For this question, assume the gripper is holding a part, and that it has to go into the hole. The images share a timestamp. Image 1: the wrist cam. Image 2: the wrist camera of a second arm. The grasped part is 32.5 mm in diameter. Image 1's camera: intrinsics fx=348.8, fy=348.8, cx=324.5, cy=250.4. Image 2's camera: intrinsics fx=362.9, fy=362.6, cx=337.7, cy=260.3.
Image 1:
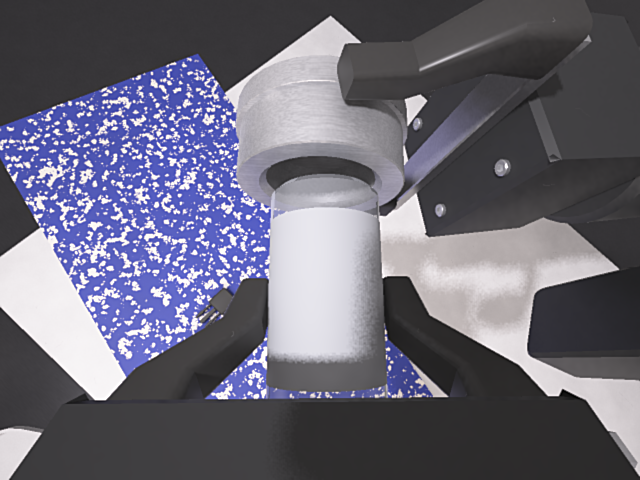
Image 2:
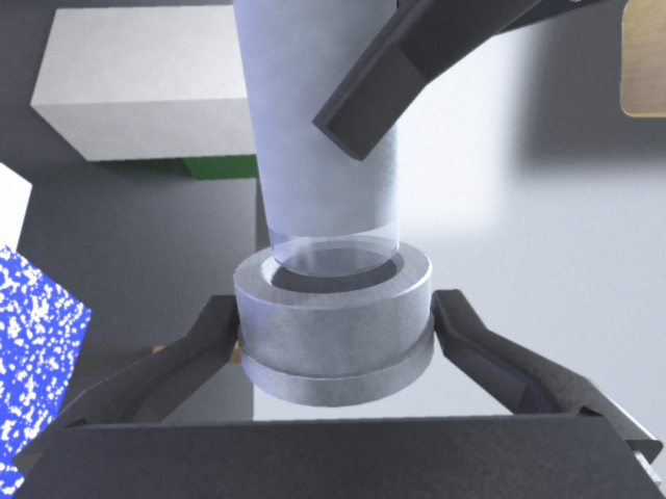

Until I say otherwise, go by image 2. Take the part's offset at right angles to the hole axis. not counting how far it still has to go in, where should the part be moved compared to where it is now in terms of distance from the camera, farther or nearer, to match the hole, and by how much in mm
farther, 1 mm
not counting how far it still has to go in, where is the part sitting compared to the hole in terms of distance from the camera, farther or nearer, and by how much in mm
nearer, 1 mm
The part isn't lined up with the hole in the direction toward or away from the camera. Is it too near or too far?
Too near
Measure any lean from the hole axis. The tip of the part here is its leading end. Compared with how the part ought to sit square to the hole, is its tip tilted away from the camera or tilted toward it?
Away from the camera
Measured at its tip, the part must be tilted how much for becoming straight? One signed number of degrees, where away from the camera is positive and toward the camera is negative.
-2°
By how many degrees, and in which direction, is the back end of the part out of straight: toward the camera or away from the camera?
2°, toward the camera
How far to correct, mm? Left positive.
1 mm
